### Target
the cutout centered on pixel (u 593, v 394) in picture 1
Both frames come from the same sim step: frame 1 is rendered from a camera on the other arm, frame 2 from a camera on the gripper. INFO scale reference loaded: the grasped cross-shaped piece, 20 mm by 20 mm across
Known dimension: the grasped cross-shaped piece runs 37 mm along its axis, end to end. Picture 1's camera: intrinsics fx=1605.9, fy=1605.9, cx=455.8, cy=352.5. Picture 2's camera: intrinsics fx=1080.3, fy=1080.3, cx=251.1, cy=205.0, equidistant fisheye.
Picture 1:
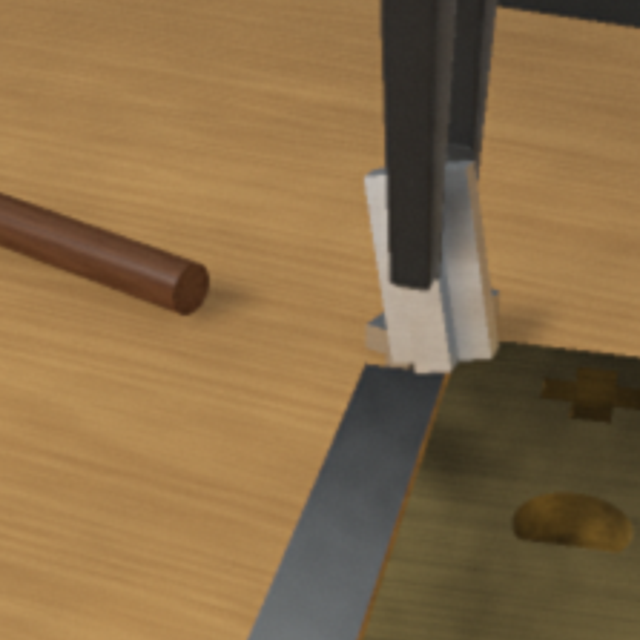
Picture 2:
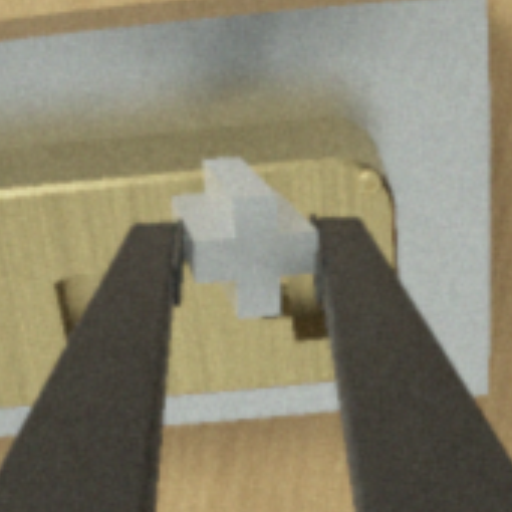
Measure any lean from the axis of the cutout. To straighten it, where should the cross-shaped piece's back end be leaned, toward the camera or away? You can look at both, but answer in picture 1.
It should be leaned toward the camera.
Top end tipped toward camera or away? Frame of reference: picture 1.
away
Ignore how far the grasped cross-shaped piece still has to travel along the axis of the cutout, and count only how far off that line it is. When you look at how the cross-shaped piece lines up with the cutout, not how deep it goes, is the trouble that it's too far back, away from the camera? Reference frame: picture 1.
No
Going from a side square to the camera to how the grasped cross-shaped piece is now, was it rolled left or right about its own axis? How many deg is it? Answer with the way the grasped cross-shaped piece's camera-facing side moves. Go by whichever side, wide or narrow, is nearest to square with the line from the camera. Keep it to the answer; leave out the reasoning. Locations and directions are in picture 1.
16° left
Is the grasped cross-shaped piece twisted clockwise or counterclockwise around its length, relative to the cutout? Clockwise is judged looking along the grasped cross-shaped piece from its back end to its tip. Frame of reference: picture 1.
Clockwise
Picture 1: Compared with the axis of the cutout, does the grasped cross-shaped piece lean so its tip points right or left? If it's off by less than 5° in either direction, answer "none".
Right
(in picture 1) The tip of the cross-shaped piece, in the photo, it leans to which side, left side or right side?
right
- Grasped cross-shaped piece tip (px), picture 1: [445, 355]
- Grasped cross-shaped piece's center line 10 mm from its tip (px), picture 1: [438, 306]
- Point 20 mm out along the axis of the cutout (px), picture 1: [602, 308]
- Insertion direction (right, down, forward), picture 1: [-0.05, 0.87, 0.48]
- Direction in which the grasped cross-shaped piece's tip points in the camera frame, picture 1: [0.13, 0.95, 0.30]
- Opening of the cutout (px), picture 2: [309, 298]
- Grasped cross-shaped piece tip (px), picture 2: [224, 209]
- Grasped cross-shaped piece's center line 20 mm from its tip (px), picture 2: [240, 232]
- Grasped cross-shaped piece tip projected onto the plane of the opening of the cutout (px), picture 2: [224, 181]
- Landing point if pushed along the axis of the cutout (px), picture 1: [442, 414]
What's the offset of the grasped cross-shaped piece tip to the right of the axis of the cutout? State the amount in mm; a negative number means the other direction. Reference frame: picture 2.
-16.2
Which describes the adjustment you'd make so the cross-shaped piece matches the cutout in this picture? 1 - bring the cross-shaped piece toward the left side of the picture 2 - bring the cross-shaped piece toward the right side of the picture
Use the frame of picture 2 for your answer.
2
